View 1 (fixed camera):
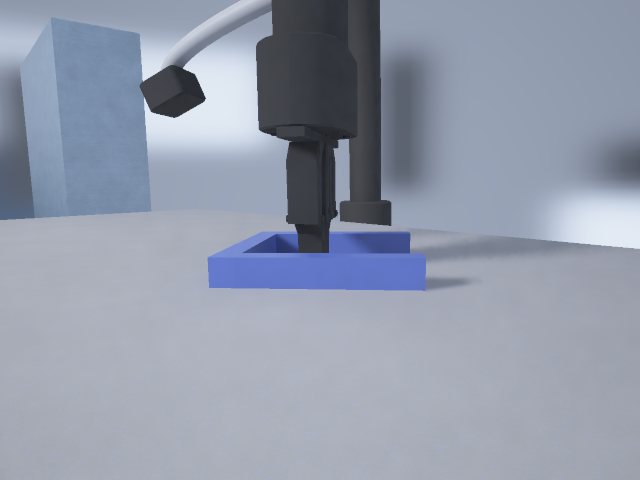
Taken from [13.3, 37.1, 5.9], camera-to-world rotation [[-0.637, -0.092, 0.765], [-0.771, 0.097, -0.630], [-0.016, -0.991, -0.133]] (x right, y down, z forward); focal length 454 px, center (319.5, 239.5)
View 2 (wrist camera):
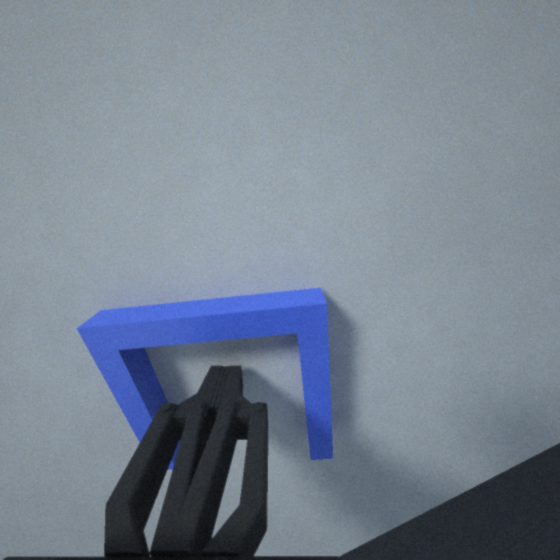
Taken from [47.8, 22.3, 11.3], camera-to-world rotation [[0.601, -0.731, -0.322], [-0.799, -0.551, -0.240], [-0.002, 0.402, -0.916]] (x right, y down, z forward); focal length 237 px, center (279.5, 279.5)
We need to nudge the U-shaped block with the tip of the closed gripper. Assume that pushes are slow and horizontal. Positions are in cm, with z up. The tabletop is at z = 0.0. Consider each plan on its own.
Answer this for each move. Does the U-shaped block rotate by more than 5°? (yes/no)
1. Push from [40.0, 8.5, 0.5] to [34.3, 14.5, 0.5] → yes
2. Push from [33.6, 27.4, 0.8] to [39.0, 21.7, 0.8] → yes
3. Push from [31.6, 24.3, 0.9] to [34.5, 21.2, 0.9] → no
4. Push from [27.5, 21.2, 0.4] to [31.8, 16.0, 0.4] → yes
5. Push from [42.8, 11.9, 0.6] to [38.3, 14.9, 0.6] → yes
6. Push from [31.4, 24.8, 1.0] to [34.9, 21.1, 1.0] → no
